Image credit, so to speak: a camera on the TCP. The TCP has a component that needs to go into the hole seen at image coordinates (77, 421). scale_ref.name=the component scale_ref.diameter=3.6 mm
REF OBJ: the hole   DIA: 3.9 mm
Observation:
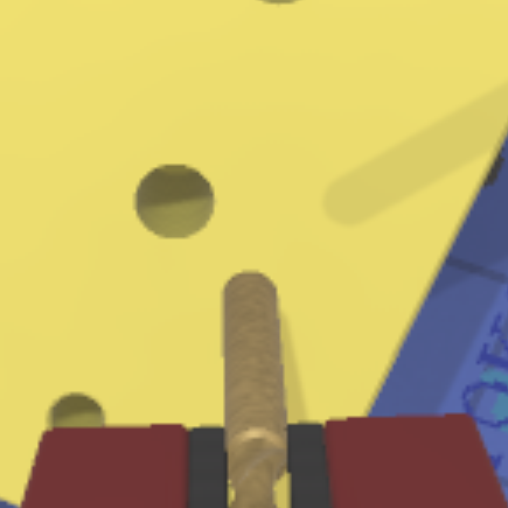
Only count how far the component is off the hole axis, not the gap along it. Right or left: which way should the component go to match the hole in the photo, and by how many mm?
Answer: Left, 11.2 mm
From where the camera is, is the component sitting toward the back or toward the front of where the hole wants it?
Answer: front
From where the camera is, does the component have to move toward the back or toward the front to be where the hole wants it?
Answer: back
